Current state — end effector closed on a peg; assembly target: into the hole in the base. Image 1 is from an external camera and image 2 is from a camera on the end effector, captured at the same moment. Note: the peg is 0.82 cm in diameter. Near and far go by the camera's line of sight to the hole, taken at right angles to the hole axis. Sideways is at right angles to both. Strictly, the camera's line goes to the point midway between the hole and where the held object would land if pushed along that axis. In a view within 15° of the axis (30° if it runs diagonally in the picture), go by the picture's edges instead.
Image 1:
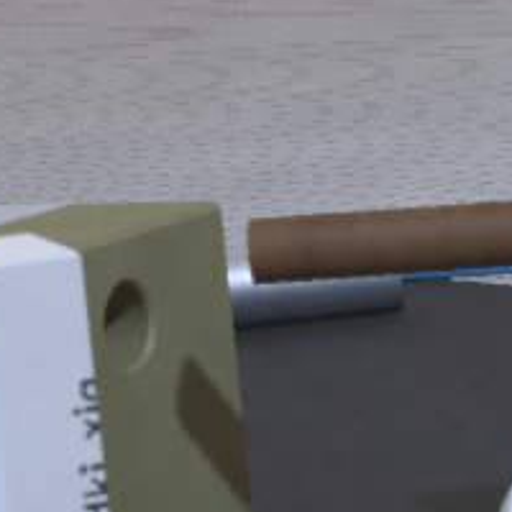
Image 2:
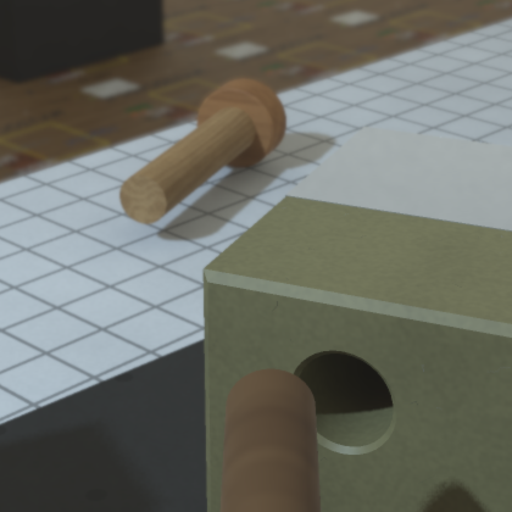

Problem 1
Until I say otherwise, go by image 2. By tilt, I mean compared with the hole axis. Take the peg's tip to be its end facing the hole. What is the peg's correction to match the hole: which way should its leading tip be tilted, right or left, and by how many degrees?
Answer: Right, 20 degrees
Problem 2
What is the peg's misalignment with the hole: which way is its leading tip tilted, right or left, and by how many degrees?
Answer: Left, 20 degrees
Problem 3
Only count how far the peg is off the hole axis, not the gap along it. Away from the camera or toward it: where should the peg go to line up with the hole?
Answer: Away from it
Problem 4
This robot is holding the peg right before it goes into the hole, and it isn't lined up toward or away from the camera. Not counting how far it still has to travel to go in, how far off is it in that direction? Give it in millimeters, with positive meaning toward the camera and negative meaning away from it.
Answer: +7.6 mm
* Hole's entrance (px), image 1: [129, 325]
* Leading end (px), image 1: [252, 251]
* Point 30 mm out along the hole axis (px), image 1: [337, 323]
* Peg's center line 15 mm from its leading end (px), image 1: [373, 243]
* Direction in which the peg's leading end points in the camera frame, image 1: [-1.00, 0.07, 0.00]
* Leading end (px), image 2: [270, 408]
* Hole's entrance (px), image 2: [342, 403]
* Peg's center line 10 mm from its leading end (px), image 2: [270, 467]
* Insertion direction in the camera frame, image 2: [0.40, -0.32, 0.86]
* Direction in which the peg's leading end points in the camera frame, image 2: [0.00, -0.36, 0.93]
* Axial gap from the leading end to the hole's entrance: 18.9 mm
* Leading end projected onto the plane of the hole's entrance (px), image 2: [344, 323]
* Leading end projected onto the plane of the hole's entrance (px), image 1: [122, 254]
